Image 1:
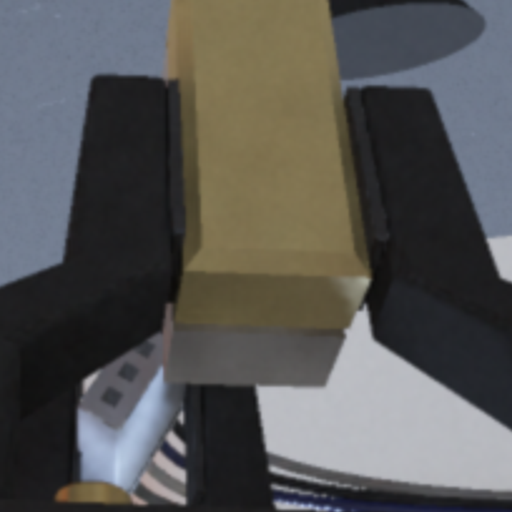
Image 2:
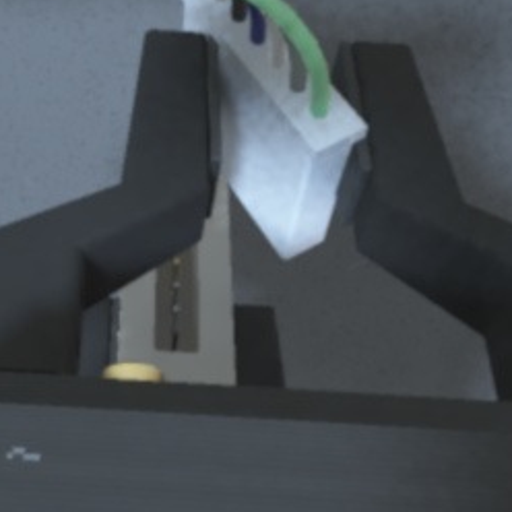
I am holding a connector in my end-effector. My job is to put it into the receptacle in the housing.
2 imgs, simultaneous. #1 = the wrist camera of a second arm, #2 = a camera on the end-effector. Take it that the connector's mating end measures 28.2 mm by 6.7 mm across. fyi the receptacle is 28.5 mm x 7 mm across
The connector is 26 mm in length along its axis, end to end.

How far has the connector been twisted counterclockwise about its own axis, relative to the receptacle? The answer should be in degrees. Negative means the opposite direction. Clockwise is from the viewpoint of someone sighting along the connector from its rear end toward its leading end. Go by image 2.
31

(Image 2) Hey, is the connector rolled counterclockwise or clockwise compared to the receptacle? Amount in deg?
counterclockwise, 31 degrees

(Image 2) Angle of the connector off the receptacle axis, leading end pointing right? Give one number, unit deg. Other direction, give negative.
1

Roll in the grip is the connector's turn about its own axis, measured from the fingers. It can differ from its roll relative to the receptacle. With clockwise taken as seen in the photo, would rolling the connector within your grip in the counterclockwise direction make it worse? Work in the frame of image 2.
Yes

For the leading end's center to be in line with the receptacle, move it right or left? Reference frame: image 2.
left

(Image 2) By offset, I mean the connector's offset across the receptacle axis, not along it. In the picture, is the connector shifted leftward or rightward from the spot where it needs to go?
It's shifted rightward.

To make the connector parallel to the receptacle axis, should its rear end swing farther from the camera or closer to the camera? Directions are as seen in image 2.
farther

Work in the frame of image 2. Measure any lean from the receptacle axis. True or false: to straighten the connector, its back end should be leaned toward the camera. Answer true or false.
false
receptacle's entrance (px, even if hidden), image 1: (233, 230)
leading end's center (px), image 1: (152, 336)
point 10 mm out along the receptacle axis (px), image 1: (223, 274)
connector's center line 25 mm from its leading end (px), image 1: (145, 421)
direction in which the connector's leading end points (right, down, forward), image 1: [0.01, -0.70, -0.71]
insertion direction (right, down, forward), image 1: [0.04, -0.67, -0.74]
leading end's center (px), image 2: (246, 171)
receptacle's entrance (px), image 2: (177, 267)
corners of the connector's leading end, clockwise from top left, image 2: (175, 110), (213, 93), (325, 240), (283, 261)
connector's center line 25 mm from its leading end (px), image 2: (265, 58)
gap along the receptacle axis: 27 mm
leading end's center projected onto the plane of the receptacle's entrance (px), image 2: (224, 270)
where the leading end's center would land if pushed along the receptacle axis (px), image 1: (169, 228)

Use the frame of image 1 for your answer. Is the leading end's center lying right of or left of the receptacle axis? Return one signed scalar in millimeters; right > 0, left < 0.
-8

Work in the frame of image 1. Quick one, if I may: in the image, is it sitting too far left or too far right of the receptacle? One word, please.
left

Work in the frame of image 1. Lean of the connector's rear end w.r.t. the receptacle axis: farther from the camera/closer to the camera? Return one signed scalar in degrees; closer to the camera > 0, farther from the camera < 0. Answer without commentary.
2

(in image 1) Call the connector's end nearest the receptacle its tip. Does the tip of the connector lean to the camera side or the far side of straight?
It leans to the far side, by 2°.
